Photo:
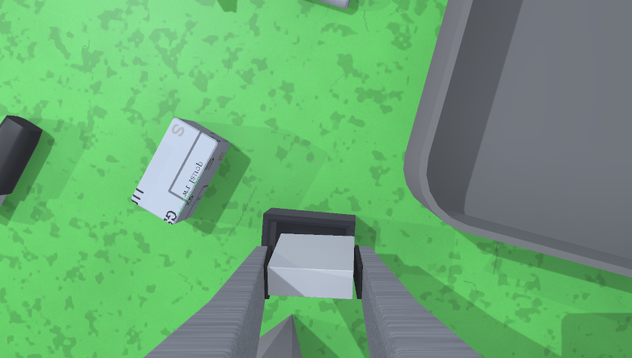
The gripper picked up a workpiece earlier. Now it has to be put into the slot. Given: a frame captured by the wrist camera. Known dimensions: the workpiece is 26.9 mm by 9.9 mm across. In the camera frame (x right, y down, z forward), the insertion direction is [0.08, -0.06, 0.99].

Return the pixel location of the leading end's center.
(317, 247)
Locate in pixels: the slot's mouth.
(307, 242)
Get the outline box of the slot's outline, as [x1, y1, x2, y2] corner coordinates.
[268, 222, 346, 263]
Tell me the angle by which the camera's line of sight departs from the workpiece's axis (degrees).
25
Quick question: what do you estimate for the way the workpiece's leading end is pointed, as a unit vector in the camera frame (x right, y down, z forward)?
[0.10, -0.28, 0.96]
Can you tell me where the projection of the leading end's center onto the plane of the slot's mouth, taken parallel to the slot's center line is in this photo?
(320, 238)
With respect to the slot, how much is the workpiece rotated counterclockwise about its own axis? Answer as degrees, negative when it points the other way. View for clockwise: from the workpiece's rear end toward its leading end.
3
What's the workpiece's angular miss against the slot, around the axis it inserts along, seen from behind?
3 degrees counterclockwise
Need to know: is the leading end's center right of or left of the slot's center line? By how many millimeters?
5.6 mm right
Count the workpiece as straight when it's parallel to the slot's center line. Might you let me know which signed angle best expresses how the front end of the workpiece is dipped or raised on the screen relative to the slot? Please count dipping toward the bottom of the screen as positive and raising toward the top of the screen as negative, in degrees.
-13°
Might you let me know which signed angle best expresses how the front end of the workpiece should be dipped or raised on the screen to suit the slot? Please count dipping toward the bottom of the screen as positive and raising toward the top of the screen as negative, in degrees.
+13°
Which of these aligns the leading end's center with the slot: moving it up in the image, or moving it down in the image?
down
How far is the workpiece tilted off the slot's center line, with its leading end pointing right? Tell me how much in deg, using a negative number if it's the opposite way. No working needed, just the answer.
1
